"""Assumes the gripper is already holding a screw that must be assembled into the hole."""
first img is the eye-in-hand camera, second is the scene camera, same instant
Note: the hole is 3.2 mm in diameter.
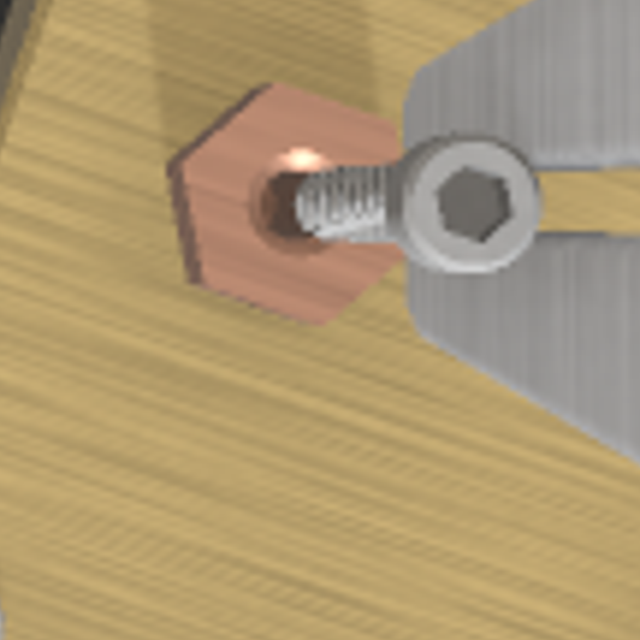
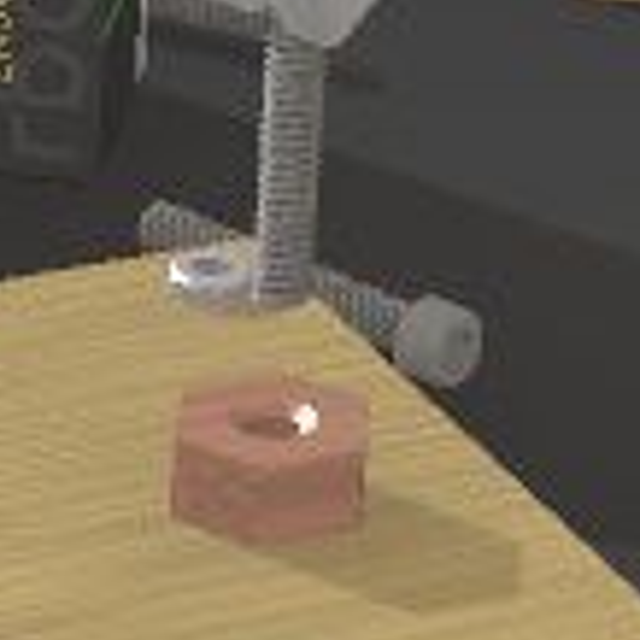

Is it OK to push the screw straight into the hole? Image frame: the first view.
Yes. It's lined up and straight, so push it straight in.
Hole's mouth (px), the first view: (299, 204)
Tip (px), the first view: (329, 203)
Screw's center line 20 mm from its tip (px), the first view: (449, 203)
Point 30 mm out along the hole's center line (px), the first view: (477, 203)
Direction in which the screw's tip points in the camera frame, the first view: [0.01, 0.01, 1.00]
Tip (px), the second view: (281, 297)
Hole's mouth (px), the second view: (272, 418)
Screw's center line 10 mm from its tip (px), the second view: (292, 112)
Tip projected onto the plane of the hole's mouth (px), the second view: (273, 417)
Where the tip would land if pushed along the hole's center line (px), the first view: (297, 204)
